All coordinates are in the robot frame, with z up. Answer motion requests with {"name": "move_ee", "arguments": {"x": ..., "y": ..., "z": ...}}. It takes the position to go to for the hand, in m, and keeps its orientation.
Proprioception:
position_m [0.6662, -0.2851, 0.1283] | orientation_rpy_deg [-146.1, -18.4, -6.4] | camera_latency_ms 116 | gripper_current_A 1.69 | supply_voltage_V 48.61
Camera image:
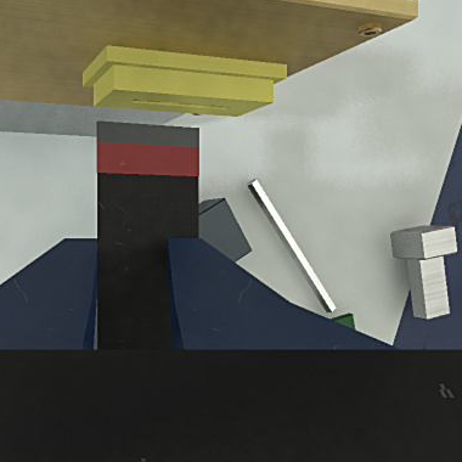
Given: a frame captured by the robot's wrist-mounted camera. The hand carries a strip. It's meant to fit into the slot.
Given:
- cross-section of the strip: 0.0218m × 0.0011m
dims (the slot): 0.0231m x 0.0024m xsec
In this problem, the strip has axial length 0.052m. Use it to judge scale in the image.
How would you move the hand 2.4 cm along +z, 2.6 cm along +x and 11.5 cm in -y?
{"name": "move_ee", "arguments": {"x": 0.6922, "y": -0.4001, "z": 0.1523}}
